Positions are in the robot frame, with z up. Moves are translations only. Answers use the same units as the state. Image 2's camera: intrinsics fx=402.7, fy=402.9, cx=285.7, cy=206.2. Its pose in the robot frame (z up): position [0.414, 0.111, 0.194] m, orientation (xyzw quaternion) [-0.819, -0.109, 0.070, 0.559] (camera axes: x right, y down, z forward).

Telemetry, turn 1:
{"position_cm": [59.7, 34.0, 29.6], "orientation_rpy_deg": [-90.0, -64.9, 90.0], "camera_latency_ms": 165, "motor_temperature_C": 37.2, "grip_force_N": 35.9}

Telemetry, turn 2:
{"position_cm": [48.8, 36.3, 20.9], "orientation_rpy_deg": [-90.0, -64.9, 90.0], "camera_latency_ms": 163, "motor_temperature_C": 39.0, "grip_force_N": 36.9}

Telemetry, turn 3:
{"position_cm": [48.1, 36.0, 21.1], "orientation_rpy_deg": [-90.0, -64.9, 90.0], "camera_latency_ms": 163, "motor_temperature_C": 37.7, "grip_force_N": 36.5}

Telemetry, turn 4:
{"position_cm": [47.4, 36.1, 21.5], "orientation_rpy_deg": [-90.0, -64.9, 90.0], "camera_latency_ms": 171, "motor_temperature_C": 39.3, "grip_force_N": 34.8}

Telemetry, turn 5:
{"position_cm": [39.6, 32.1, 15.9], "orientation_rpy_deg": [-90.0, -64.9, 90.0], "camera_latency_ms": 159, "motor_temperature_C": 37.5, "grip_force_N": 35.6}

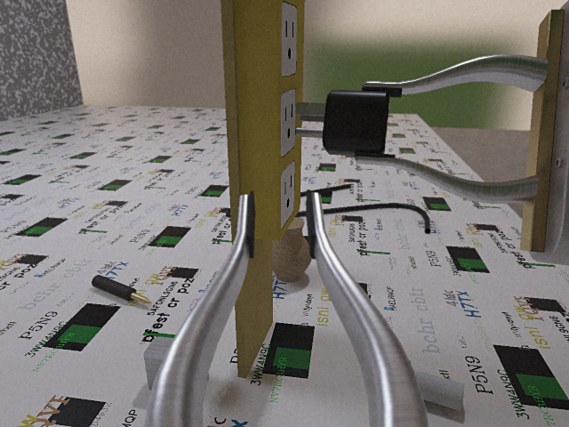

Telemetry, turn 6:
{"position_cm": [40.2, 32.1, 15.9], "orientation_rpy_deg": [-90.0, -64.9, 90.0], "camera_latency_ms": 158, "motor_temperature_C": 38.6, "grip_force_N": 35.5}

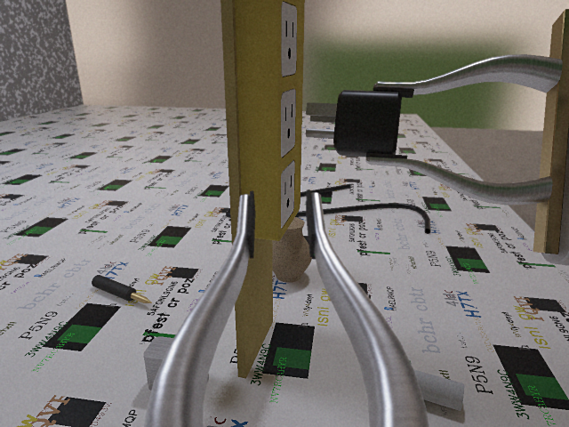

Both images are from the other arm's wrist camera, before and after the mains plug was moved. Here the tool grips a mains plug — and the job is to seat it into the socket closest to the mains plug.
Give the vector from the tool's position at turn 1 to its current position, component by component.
[-19.5, -1.9, -13.7]
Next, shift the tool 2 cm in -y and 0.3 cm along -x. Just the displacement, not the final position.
[-0.3, -2.0, 0.0]
